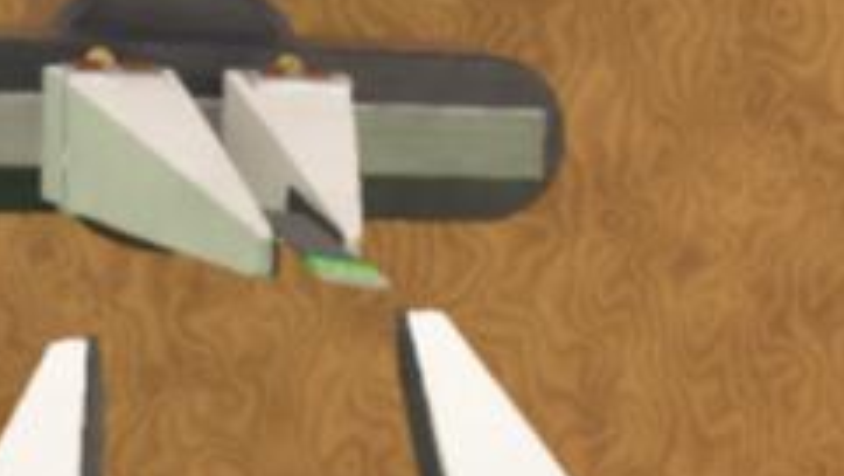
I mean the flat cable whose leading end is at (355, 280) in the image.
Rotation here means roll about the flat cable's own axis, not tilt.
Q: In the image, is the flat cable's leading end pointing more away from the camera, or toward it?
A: toward
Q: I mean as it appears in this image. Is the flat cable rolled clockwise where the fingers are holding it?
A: yes
